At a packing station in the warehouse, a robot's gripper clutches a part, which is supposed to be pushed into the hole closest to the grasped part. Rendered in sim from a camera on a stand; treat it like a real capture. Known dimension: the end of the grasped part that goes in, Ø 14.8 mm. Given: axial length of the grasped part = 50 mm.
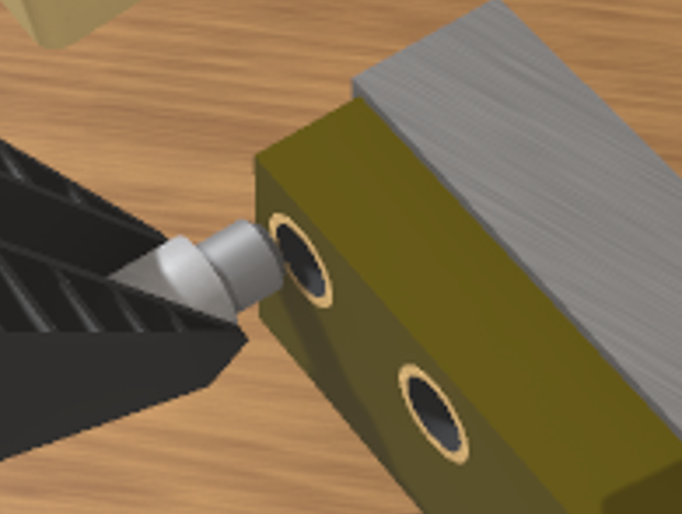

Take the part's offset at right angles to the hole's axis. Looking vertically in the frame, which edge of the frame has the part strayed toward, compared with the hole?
The top edge

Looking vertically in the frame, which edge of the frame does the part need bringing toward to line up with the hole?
The bottom edge

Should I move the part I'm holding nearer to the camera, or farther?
I should move it nearer.

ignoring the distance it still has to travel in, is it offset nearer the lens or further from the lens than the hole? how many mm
further from the lens, 11 mm
